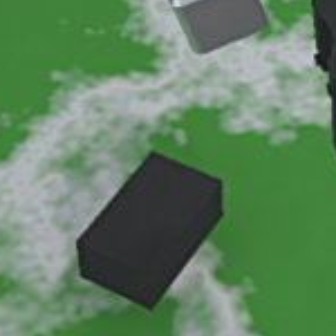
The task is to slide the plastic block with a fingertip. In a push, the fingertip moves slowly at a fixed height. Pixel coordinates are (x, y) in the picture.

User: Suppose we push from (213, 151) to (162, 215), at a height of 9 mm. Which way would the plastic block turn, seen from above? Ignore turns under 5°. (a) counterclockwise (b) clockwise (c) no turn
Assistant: c
